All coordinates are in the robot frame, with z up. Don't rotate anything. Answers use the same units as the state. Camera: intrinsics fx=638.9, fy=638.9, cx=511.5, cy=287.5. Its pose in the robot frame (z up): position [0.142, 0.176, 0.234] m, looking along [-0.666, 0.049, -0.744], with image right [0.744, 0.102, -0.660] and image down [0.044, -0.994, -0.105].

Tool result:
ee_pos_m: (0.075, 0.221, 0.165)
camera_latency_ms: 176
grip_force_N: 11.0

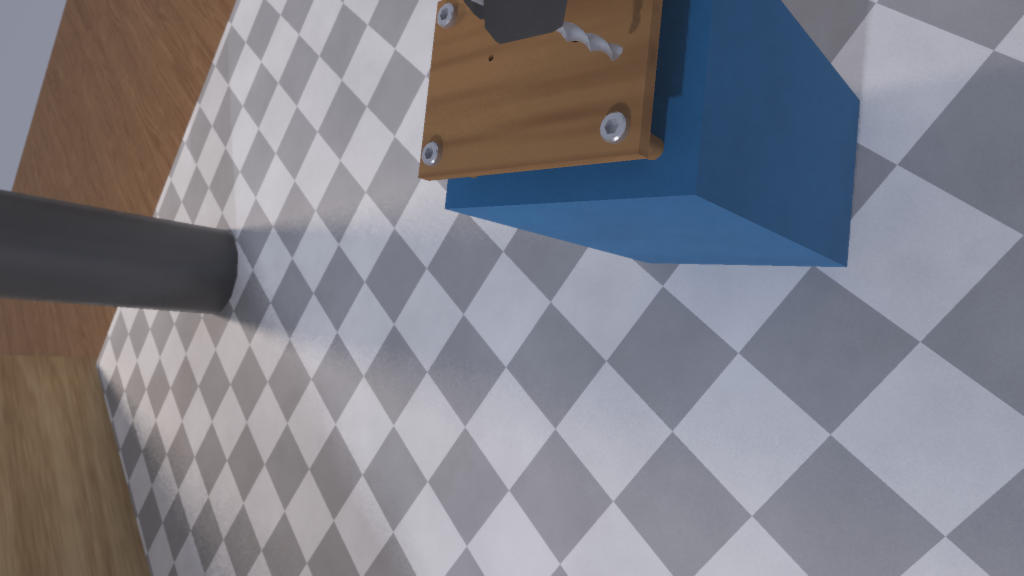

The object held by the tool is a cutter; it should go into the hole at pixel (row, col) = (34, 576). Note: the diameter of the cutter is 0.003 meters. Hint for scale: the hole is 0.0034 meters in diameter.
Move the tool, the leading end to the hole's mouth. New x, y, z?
(0.061, 0.230, 0.160)

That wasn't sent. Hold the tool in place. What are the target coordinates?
(0.075, 0.221, 0.165)
